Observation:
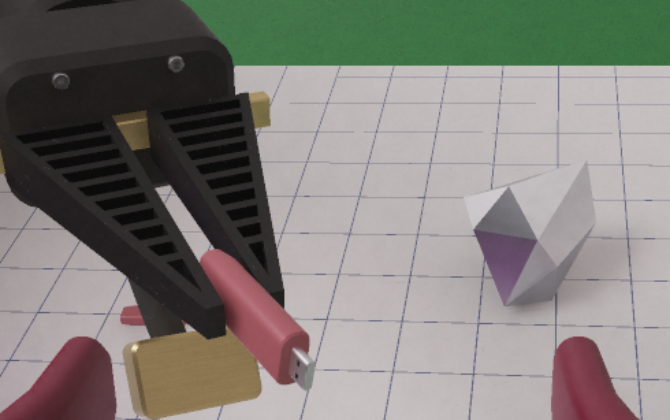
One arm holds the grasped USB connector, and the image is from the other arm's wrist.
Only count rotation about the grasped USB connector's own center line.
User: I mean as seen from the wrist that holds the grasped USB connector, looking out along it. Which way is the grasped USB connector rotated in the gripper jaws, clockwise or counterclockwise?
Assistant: Counterclockwise
